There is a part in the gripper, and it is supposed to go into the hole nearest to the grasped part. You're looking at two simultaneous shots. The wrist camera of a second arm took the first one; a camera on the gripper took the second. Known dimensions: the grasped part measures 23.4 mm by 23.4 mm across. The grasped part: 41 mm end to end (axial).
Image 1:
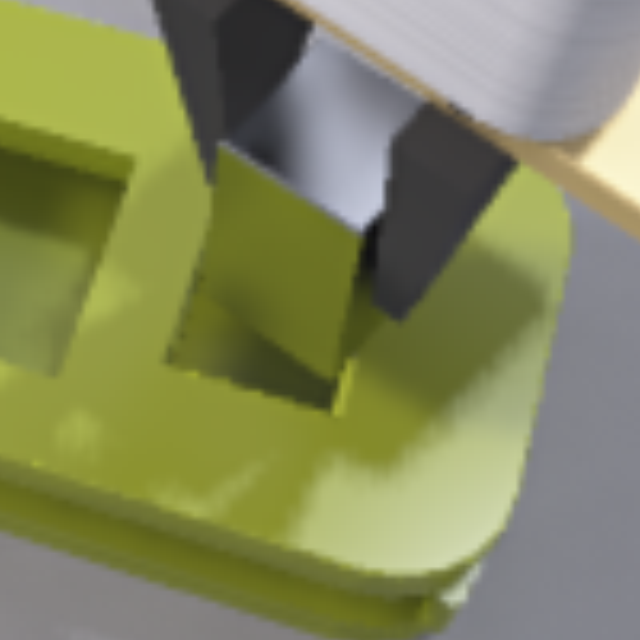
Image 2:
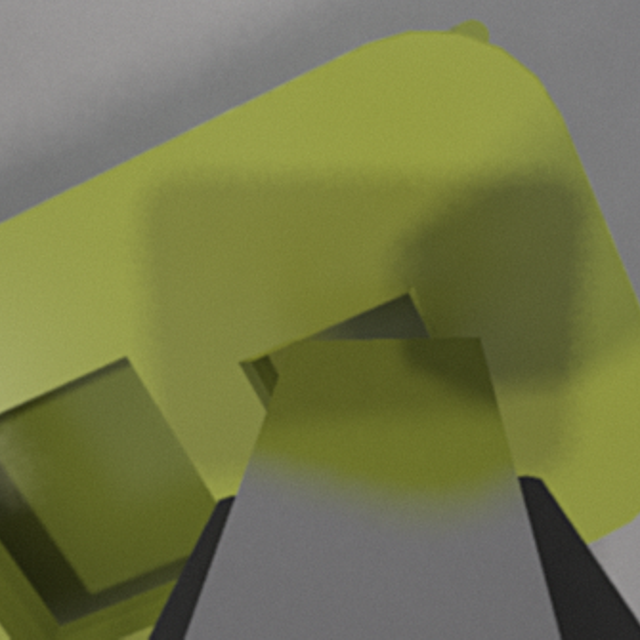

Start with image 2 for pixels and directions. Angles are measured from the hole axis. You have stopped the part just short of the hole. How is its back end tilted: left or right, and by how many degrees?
Left, 3°
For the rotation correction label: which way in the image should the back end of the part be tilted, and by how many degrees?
Right, 3°
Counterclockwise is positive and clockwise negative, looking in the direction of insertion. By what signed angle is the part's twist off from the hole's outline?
-22°
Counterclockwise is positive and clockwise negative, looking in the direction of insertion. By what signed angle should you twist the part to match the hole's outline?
+22°
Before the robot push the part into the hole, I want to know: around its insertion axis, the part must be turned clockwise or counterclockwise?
Counterclockwise
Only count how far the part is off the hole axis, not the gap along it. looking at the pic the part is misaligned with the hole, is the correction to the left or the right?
to the left
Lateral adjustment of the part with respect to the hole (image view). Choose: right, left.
Left
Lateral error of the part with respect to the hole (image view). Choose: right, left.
Right
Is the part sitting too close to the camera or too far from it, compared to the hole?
Too close
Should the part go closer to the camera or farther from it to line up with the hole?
Farther
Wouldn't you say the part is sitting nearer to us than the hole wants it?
Yes
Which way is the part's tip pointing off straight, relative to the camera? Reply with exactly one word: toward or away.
toward
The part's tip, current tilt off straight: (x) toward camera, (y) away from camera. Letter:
x
